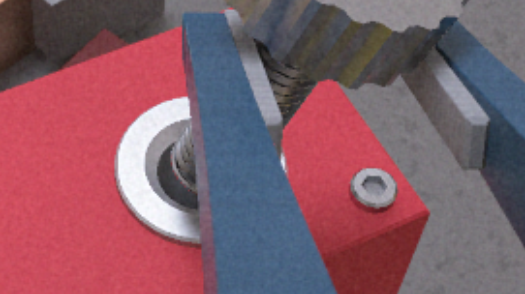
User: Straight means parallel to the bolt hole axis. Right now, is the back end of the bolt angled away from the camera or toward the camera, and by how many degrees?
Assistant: Away from the camera, 3 degrees

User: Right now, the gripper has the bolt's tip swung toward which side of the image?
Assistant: Left

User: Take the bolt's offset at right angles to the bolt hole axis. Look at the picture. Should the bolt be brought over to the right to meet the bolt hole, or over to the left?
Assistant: left

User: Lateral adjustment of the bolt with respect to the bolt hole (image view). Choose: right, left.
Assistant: Left

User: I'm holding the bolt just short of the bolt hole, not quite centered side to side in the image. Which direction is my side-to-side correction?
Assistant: Leftward.

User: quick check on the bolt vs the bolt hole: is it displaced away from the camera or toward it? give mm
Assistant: toward the camera, 4 mm

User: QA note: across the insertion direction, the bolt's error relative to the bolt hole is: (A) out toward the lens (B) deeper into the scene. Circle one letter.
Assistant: A

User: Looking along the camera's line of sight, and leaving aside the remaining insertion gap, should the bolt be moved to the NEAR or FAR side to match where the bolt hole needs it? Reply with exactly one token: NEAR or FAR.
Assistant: FAR
